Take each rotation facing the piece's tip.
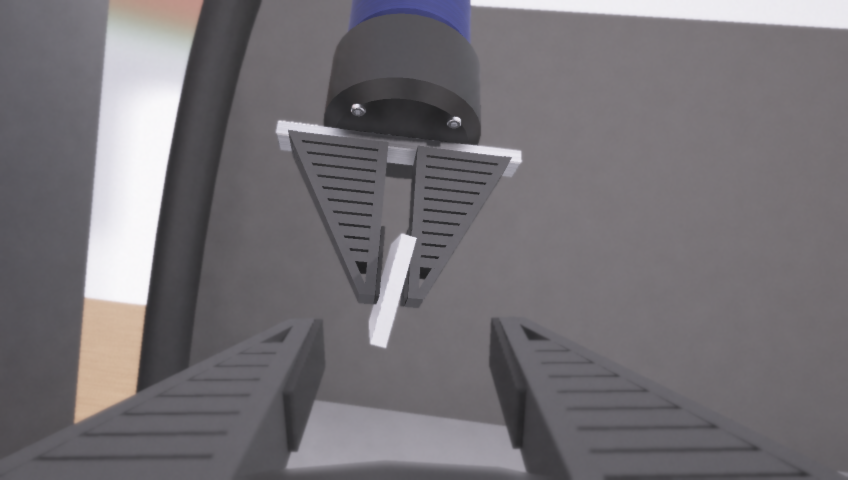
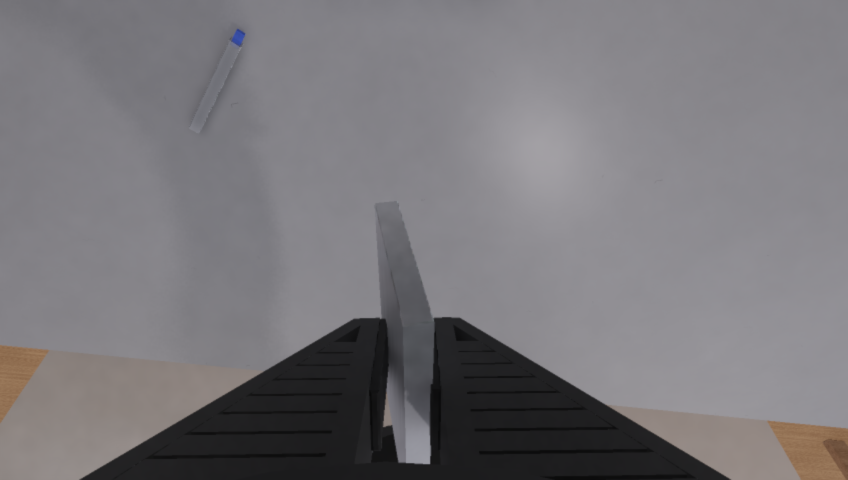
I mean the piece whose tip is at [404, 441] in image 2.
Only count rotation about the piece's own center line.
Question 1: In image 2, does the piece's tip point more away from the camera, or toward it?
Away
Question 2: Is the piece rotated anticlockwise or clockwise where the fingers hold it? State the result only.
Clockwise
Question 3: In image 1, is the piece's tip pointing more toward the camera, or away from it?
Toward
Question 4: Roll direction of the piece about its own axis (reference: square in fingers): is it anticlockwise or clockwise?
Clockwise
